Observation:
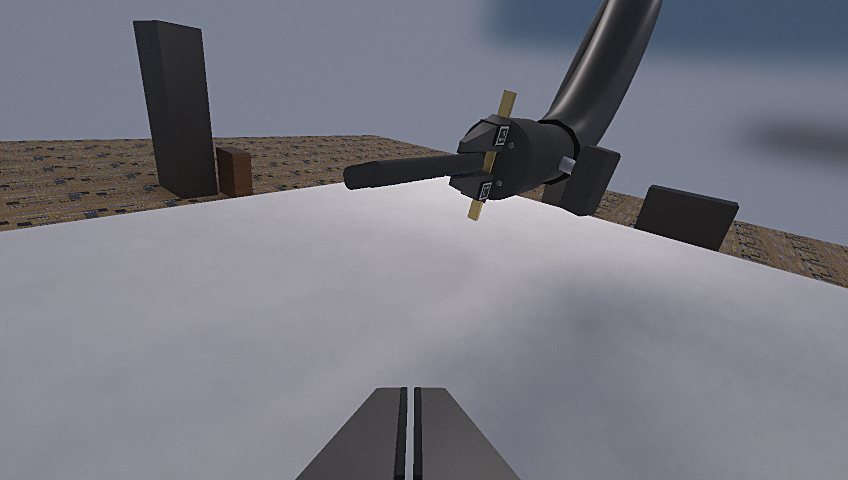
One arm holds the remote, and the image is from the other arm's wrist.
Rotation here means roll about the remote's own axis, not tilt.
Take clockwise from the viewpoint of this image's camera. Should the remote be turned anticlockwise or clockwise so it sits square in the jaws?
Clockwise
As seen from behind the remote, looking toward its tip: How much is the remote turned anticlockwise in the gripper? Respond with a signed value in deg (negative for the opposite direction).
-26.0
